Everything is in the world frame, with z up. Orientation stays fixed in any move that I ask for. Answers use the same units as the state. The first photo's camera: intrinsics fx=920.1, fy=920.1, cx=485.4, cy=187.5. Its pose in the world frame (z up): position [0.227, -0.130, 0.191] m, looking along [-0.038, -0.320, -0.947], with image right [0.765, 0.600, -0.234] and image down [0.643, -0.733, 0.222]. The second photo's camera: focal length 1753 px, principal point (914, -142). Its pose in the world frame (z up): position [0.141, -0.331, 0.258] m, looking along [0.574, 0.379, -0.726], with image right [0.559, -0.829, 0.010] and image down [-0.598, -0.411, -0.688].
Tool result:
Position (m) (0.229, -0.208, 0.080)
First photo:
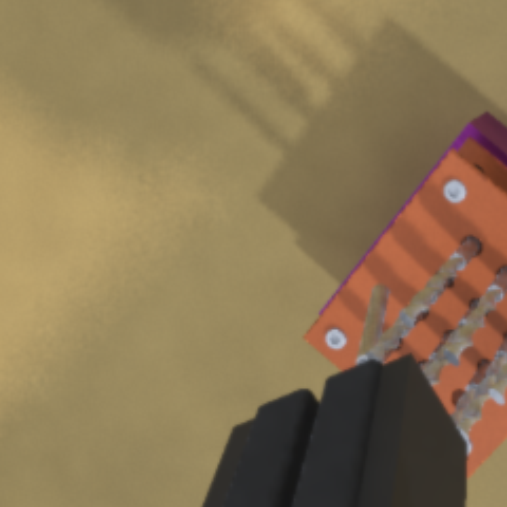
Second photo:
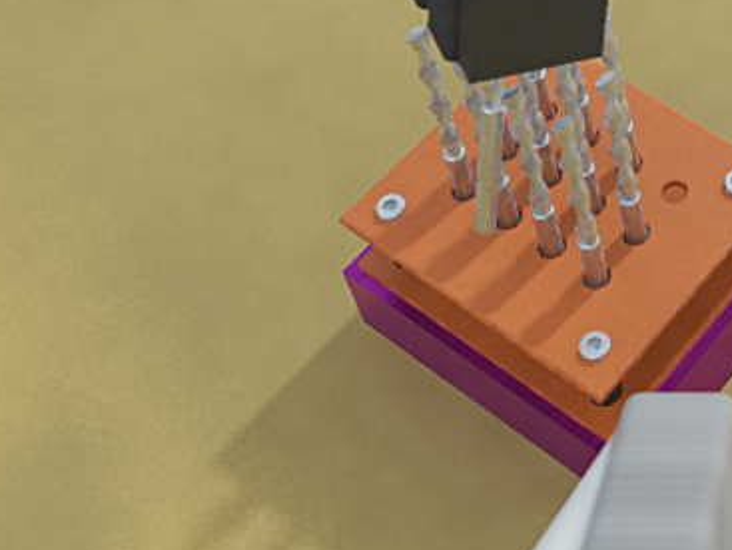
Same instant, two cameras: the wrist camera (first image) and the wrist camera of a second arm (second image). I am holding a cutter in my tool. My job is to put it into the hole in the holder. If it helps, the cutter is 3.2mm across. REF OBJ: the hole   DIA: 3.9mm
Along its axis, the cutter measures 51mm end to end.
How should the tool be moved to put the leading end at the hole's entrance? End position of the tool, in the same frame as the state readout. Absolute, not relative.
(0.254, -0.221, 0.069)
